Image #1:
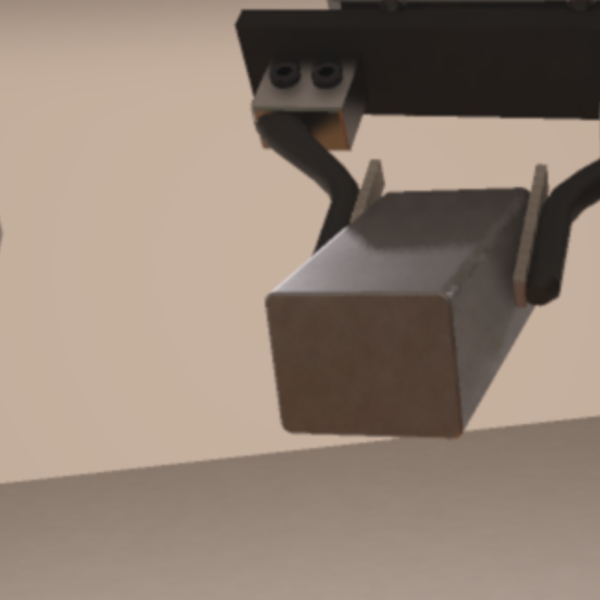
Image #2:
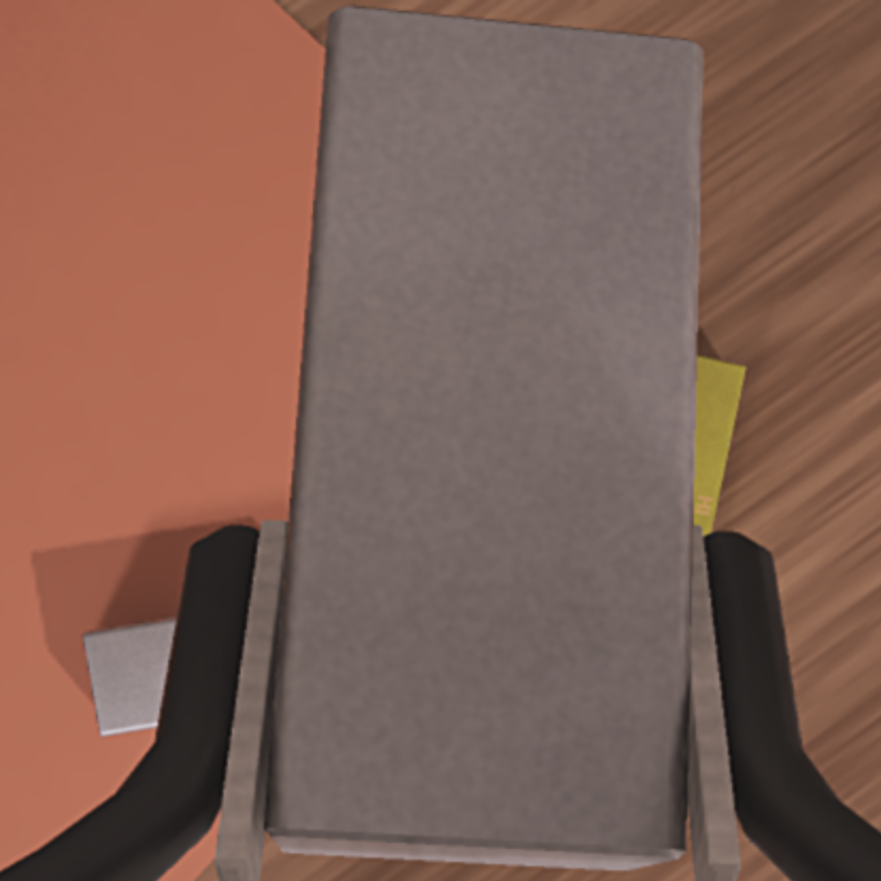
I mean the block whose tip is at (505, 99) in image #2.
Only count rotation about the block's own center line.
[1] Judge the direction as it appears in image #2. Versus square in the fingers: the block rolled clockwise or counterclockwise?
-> Clockwise
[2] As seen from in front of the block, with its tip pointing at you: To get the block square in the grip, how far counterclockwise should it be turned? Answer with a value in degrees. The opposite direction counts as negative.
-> -5
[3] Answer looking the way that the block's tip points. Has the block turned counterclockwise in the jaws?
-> No
